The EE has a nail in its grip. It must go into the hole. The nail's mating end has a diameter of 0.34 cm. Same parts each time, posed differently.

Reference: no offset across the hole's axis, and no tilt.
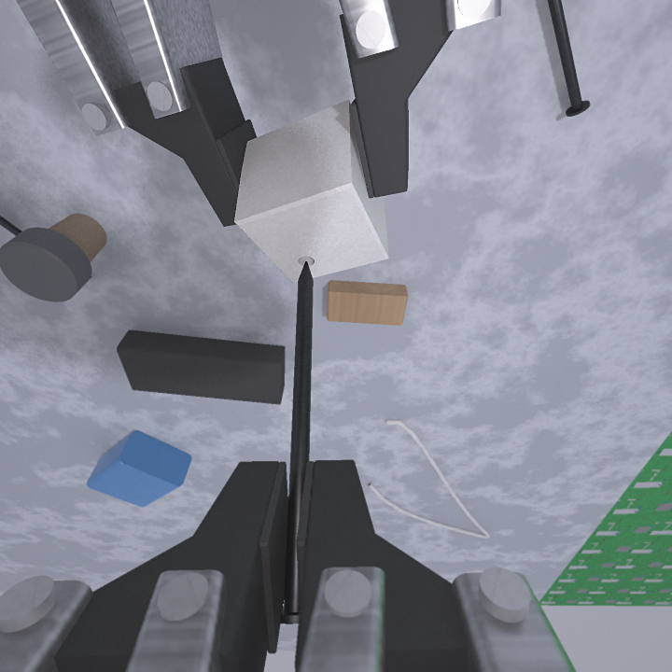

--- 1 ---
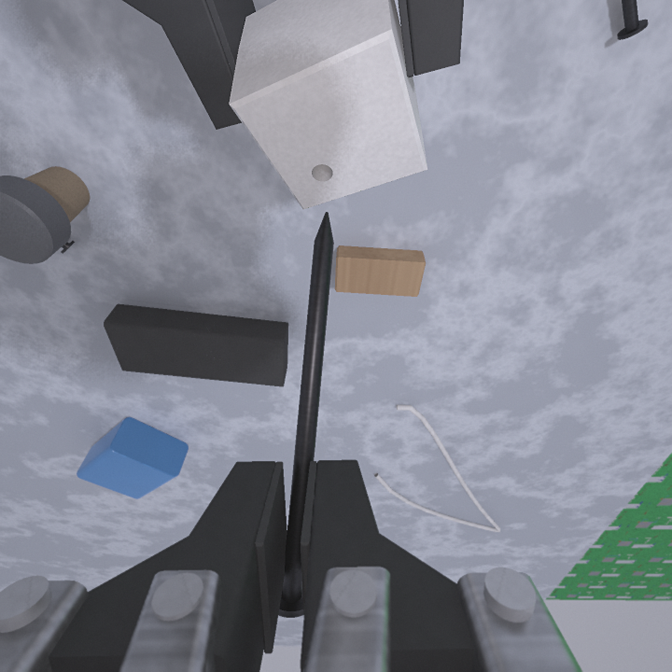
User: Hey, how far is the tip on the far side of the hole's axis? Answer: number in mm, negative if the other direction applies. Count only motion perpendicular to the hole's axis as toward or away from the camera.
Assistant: 1

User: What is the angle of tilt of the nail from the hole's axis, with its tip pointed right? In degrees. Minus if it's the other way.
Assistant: 5

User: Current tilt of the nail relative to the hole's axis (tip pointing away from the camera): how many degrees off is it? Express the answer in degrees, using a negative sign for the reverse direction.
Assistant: -24

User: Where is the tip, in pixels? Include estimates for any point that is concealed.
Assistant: (326, 212)

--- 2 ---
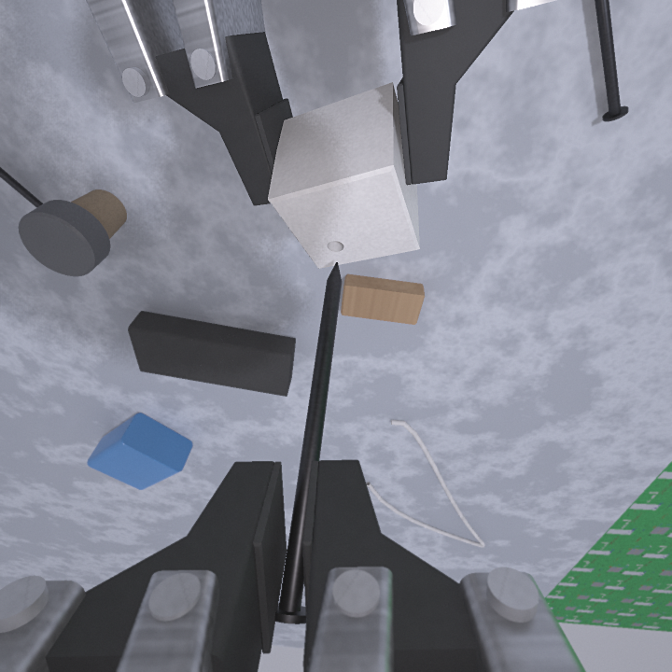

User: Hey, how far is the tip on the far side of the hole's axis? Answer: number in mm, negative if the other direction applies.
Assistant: 3

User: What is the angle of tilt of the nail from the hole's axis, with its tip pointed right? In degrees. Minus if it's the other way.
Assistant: 3

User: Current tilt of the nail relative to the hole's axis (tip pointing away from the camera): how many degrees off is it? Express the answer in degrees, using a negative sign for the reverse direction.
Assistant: 0

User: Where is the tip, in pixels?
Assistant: (336, 262)

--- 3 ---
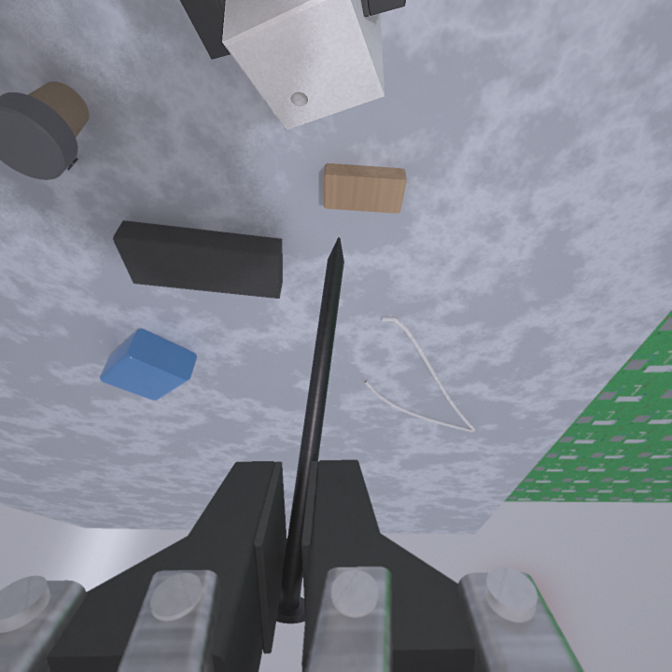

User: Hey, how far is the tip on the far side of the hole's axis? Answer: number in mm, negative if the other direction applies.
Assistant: 0

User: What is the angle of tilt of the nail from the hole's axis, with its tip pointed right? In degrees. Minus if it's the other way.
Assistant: 8

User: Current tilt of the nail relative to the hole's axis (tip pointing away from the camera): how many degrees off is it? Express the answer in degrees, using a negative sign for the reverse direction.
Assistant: -1

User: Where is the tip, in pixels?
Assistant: (339, 237)

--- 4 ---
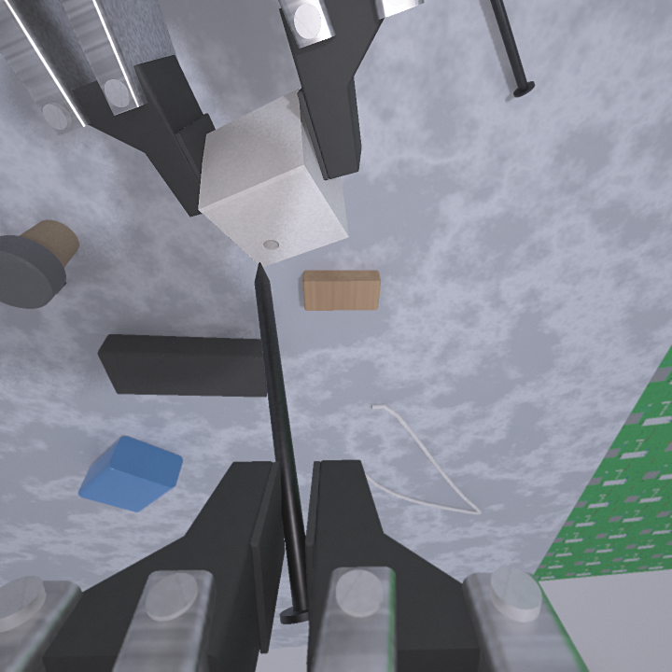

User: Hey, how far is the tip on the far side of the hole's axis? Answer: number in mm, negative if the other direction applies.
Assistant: -3

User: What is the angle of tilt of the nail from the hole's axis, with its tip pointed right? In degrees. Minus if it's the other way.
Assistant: -6

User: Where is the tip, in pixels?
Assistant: (259, 263)

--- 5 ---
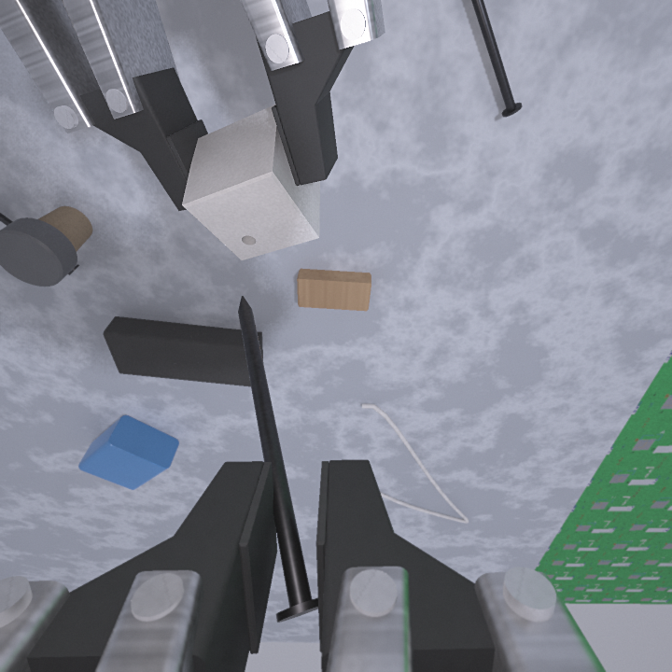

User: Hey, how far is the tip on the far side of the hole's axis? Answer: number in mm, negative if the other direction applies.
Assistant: 0

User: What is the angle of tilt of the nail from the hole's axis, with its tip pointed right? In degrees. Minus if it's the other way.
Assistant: -12

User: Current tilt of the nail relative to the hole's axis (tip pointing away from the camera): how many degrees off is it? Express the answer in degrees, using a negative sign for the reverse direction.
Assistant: 16

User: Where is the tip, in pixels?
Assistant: (242, 296)

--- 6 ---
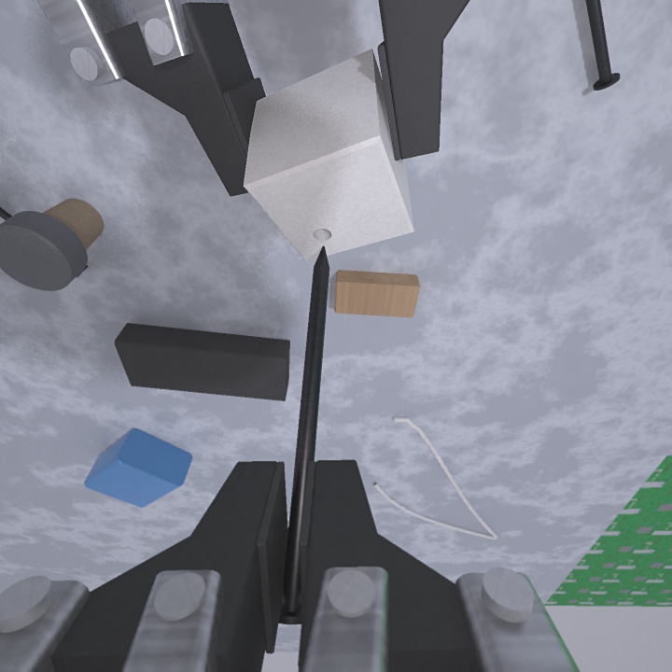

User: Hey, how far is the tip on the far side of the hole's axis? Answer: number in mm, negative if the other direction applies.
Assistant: 3

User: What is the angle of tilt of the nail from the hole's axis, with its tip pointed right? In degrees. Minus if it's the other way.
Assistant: 4

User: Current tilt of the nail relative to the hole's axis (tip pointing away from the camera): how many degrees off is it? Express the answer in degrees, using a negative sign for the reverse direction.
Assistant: -7

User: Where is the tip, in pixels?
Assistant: (323, 246)
